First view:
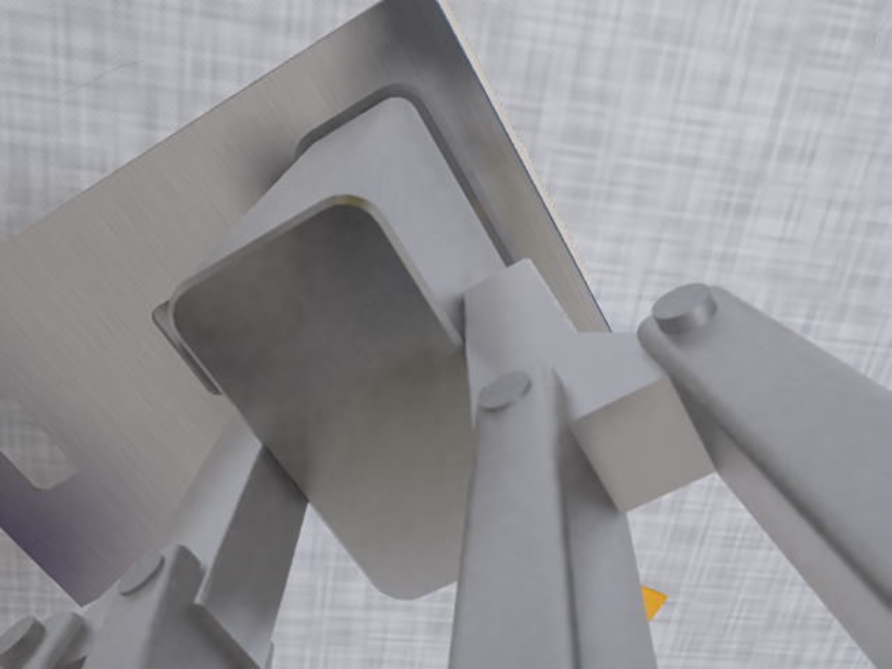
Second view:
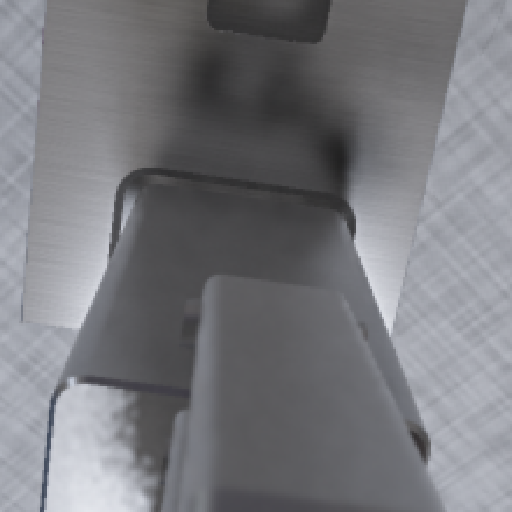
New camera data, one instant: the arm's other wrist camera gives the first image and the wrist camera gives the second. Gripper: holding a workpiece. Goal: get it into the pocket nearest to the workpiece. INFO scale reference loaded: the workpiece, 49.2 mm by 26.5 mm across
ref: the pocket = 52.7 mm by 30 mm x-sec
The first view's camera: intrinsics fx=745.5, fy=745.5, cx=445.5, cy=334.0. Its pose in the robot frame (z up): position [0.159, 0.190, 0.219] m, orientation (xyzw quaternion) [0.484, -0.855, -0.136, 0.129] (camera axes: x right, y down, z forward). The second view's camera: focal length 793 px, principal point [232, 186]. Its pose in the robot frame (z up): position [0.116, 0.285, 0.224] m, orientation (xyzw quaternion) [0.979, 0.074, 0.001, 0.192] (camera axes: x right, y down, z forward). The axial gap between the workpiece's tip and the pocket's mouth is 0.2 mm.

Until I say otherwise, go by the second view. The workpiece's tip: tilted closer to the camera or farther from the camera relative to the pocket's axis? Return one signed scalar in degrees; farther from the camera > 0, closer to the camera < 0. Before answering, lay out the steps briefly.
Tip at [236, 248]
10 mm back along its center line: [236, 264]
If it were straight, that would be at [236, 264]
The difference has a component of 0.1 px closer to the camera
At about 4.15 px/mm, that's 0.1 / 4.15 = 0.0 mm
Its tail end leans asin(0.0 / 10) = 0° that way
Answer: 0

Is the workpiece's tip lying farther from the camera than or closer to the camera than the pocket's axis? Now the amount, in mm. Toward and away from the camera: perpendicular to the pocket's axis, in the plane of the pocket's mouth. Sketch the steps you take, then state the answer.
The second view: tip at [236, 248], pocket at [230, 248]
The first view: tip at [410, 221], pocket at [414, 225]
Let g be the gap along the axis, d the offset away from the second view's camera, and s the offset to the right in the second view
s ≈ 1.3 mm
In the second view it looks 0.0 mm out along the axis: 0.36 g + 0.93 d - 0.01 s = 0.0
In the first view it looks -0.8 mm out along the axis: 0.27 g - 0.68 d - 0.69 s = -0.8
Solving: g = 0.2 mm, d = -0.1 mm
Answer: 0.1 mm closer

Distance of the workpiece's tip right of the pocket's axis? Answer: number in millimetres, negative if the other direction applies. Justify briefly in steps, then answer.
Tip at [236, 248], pocket at [230, 248]
Gap along the axis ≈ 0.2 mm
Pushed straight in, it lands at [236, 248]
Its miss has a component of 5.7 px right
Scale that way ≈ 4.23 px/mm
Offset = 5.7 / 4.23 = 1.3 mm
Answer: 1.3

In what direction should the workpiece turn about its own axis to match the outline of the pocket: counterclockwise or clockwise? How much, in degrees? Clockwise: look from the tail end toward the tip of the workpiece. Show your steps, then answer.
Across its tip, its midline runs from [136, 234] to [335, 262]
Matched to the pocket, that would run from [136, 234] to [335, 262]
So it's rolled about 0°
Answer: 0°

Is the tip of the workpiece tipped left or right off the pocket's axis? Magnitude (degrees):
0°
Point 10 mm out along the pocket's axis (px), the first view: [413, 238]
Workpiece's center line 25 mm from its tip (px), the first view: [405, 255]
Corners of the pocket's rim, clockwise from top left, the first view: [290, 154], [411, 80], [529, 290], [417, 349]
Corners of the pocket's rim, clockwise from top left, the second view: [126, 171], [352, 204], [329, 320], [113, 290]
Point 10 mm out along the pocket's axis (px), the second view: [230, 264]
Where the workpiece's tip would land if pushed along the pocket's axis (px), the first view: [410, 220]

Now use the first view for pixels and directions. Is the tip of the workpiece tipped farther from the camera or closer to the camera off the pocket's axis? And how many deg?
0°

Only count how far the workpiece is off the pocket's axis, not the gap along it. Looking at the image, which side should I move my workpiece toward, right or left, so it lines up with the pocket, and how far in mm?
Right, 1.0 mm

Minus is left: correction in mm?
1.0 mm
